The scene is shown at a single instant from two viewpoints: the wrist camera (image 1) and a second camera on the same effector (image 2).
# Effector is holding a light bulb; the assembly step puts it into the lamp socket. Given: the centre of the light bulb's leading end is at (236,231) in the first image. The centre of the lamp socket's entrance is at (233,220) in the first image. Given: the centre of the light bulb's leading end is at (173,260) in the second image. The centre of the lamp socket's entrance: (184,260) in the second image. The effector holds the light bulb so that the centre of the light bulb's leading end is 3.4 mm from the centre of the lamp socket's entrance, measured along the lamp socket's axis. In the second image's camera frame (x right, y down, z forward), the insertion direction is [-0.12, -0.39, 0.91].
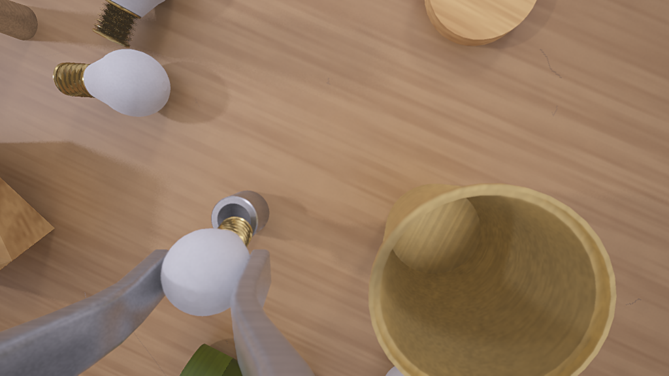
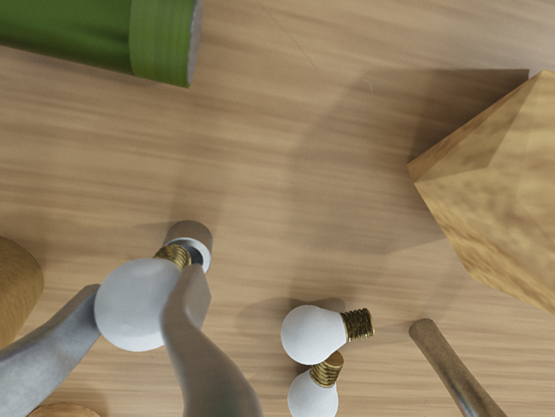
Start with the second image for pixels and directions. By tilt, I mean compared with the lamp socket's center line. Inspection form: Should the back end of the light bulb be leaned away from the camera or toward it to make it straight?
The back end should be leaned 4° away from the camera.

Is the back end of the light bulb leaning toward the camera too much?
Yes

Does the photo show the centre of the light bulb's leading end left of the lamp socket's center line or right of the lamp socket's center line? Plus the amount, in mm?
Left, 3.5 mm

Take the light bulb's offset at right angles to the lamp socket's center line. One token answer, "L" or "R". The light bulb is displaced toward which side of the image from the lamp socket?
L

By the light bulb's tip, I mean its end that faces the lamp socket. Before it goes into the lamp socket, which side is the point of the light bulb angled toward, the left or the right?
It's angled toward the right.

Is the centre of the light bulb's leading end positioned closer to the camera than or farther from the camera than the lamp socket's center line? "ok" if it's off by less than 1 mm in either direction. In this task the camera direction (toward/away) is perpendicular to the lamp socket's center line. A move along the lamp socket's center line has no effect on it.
Closer

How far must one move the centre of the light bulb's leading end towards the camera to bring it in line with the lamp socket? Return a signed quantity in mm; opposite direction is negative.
-1.6
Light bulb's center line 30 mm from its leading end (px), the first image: (202,278)
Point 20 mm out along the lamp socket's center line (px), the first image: (206,236)
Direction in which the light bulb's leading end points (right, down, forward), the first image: [0.00, -0.28, 0.96]
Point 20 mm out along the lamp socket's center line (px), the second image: (176,297)
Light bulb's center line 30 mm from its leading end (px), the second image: (138,311)
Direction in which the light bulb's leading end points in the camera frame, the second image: [0.00, -0.28, 0.96]
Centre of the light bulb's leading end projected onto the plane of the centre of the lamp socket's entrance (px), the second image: (175,254)
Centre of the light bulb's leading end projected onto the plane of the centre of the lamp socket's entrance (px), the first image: (240,229)

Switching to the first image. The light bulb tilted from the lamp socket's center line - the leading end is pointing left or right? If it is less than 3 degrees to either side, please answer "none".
Left

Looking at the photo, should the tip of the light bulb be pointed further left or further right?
It should be pointed further right.
